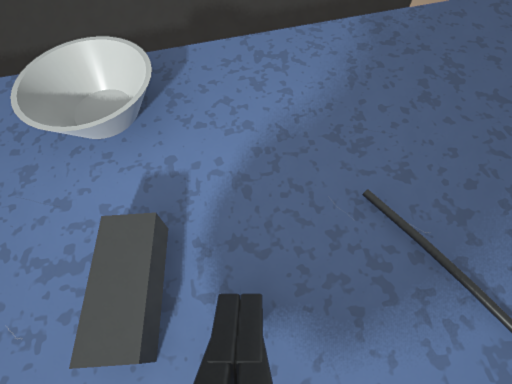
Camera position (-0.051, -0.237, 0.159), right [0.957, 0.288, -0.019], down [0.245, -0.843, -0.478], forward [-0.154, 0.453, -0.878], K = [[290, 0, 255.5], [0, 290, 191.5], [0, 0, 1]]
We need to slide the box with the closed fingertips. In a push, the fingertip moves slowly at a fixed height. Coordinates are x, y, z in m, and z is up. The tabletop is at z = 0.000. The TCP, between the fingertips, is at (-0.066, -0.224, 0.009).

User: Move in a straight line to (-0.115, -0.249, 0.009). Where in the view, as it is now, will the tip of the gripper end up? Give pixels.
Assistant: (125, 331)

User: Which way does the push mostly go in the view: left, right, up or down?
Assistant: left

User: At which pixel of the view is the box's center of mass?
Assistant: (127, 285)

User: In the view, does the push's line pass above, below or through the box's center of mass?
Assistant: Below it

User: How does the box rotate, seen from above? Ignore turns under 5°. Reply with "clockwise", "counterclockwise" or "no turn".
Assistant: clockwise

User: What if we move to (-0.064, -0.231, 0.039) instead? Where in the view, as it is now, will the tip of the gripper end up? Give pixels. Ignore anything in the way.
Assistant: (234, 321)

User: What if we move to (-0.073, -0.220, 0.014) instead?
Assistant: (229, 296)
